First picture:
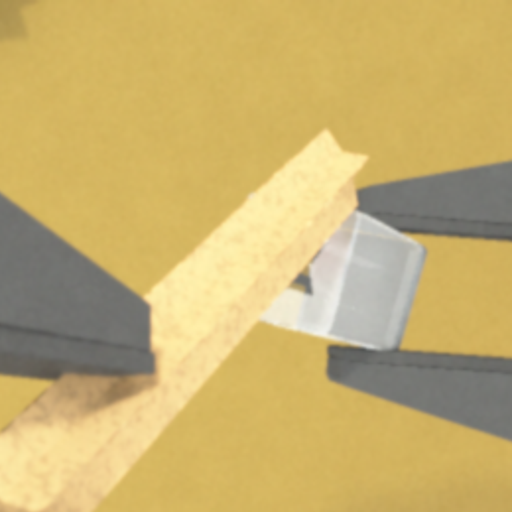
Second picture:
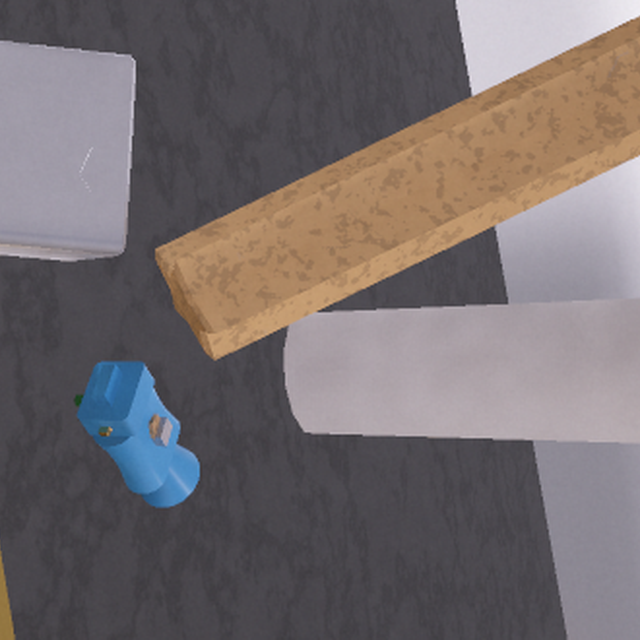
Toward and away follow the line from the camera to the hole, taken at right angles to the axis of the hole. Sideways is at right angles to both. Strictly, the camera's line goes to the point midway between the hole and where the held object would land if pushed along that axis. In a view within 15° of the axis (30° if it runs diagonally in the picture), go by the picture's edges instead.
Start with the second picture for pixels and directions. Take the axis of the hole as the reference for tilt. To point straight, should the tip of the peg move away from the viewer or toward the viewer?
toward
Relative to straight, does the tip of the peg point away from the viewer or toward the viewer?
away
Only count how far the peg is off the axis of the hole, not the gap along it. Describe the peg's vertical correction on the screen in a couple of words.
Move it up
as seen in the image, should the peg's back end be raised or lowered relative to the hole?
it should be lowered.
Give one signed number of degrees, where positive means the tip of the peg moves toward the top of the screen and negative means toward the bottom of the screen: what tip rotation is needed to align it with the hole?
31
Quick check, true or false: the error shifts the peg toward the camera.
True
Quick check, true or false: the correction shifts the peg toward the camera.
False
